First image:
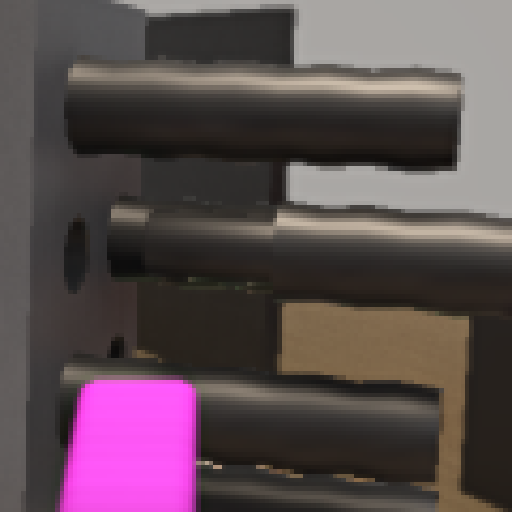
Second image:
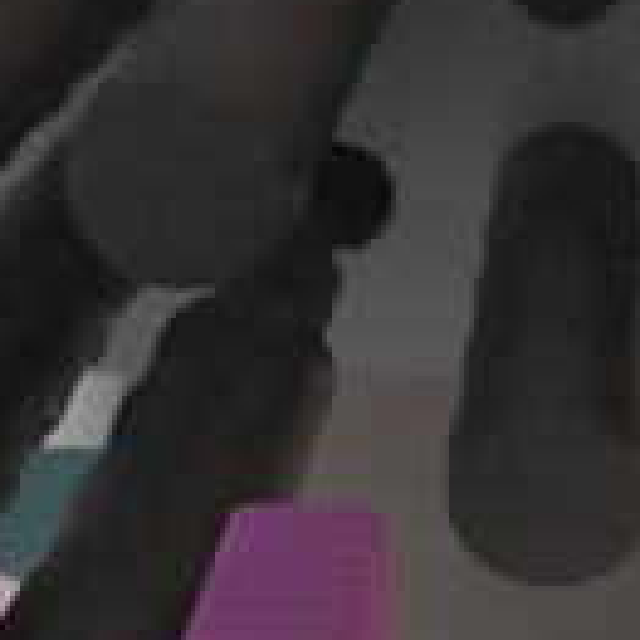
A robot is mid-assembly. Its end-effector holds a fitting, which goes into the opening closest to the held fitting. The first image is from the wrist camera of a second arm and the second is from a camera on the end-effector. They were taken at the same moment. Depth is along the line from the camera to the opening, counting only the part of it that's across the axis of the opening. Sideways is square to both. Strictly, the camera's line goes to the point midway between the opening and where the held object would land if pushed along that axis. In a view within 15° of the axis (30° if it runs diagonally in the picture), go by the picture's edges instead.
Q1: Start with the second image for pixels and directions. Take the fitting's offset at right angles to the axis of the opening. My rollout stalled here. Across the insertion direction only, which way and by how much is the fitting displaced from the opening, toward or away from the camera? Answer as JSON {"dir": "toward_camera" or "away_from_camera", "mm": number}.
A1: {"dir": "away_from_camera", "mm": 4}

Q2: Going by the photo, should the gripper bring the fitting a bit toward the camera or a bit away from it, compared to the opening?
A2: A bit toward the camera, 4 mm.

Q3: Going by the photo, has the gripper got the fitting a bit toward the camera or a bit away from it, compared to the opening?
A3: A bit away from the camera, 4 mm.

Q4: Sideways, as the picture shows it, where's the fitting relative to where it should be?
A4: Too far left

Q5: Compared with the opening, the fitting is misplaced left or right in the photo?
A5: Left
